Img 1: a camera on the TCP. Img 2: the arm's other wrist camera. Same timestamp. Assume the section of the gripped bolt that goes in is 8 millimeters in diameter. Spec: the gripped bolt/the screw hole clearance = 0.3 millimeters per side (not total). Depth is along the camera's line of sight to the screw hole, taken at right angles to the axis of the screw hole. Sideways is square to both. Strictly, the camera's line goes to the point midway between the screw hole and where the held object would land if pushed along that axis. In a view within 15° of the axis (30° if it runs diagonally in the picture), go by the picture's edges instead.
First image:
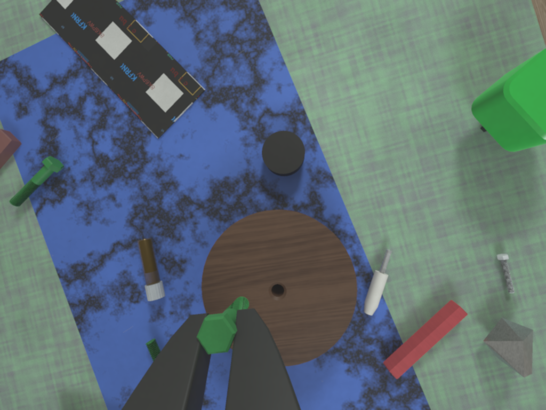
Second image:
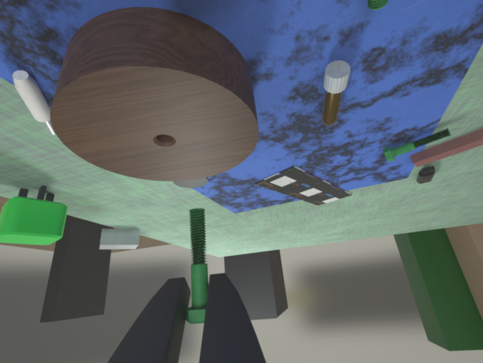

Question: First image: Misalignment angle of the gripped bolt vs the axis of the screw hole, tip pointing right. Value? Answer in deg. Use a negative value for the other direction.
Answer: 2
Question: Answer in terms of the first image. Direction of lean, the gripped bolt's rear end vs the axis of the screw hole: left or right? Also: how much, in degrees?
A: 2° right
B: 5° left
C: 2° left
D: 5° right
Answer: C
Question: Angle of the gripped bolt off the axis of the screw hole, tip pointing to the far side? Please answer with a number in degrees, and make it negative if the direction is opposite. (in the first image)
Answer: 6
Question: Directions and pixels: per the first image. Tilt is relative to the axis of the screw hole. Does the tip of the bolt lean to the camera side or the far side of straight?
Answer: It leans to the far side, by 6°.
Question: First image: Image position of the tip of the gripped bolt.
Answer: [242, 304]
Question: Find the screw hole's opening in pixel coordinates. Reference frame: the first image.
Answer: [277, 291]
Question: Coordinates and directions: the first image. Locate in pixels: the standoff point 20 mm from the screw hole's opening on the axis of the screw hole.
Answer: [275, 301]
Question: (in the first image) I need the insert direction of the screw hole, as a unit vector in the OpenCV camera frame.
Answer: [0.08, 0.01, 1.00]
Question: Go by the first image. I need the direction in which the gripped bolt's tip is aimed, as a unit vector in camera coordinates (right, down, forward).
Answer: [0.08, 0.12, 0.99]
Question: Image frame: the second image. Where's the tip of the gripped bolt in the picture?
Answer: [197, 209]
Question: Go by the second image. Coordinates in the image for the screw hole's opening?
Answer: [164, 140]
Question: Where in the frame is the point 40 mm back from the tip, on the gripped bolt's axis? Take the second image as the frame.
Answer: [200, 297]
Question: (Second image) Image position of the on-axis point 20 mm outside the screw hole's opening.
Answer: [163, 174]
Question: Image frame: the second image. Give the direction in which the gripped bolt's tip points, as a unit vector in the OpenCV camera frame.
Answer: [-0.09, -0.95, 0.30]
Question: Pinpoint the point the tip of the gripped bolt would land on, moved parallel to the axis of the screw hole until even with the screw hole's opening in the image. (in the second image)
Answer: [195, 142]
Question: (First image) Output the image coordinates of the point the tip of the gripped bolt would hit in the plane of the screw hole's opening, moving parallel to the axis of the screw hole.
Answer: [253, 284]
